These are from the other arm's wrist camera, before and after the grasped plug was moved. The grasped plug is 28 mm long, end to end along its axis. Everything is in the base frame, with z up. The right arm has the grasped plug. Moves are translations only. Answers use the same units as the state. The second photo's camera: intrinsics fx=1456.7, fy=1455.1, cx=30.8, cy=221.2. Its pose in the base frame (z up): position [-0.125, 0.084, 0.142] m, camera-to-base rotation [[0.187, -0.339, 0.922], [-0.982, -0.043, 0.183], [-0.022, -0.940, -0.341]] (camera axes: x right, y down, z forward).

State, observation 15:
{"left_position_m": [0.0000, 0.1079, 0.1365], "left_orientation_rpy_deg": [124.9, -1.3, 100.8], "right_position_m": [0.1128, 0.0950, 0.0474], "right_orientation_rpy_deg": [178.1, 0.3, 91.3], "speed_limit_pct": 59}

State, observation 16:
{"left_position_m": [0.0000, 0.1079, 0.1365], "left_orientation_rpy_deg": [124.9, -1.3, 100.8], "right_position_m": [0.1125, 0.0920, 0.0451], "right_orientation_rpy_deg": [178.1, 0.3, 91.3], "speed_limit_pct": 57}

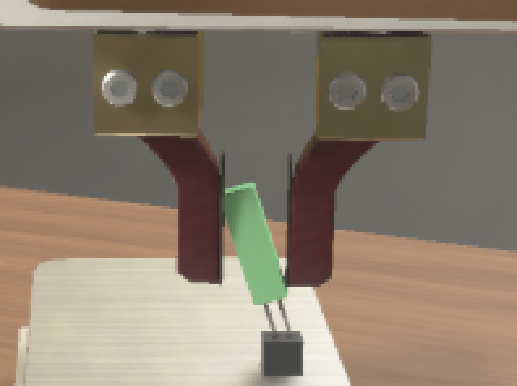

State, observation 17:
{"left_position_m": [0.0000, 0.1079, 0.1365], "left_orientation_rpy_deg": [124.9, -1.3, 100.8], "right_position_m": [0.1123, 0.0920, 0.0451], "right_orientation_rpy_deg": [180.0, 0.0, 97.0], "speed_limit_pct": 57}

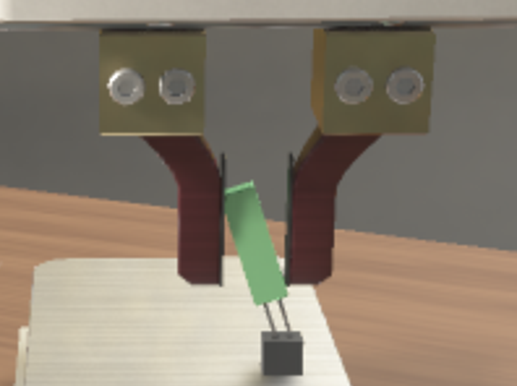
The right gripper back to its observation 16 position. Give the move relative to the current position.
[0.0002, 0.0000, 0.0000]
